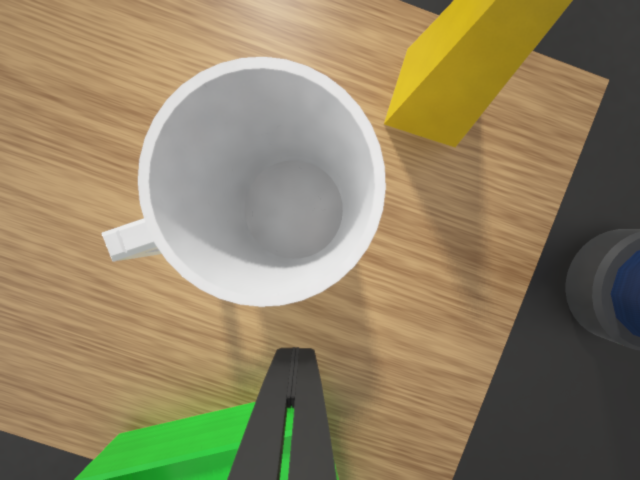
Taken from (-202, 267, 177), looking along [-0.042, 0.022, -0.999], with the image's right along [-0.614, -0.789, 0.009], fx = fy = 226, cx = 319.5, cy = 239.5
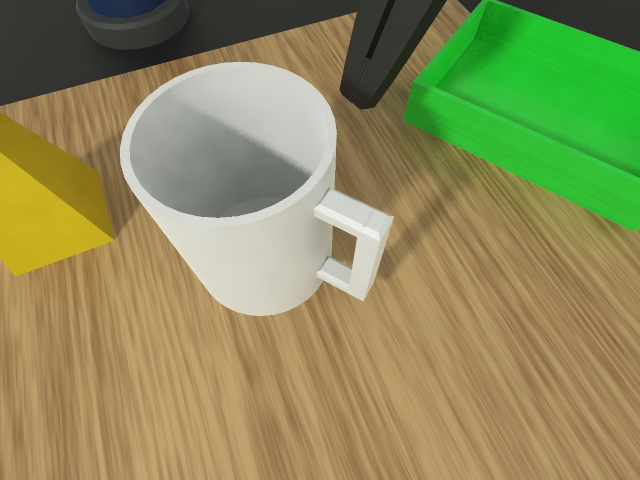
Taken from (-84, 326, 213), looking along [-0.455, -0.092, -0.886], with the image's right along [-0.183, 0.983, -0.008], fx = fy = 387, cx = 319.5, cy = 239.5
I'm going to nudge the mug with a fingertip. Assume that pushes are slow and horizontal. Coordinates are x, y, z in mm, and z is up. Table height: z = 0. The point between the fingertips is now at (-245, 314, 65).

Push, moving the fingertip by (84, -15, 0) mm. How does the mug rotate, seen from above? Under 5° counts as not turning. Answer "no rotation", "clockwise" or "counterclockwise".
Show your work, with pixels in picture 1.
The push goes from (296, 352) to (214, 202).
In picture 1, it goes mostly up.
The center of mass is at (276, 207). Projected to the push's height, it's at (269, 203).
The push's line passes left of the center of mass.
Pushing up, left of the center of mass, turns it clockwise.
Answer: clockwise

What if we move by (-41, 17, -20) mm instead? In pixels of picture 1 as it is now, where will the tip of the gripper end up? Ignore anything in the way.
(318, 403)

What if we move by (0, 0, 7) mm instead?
(294, 360)
